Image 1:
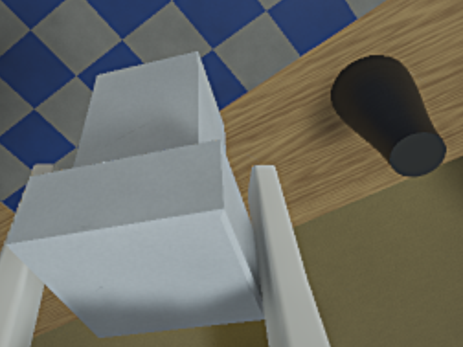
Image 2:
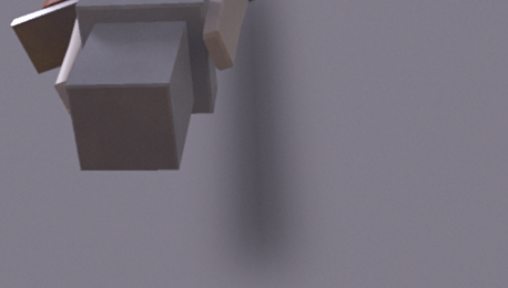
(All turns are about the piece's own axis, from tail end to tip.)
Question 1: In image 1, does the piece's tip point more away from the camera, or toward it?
Away
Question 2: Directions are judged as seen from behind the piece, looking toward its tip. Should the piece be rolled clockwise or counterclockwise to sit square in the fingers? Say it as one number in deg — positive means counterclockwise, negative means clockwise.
-17.8
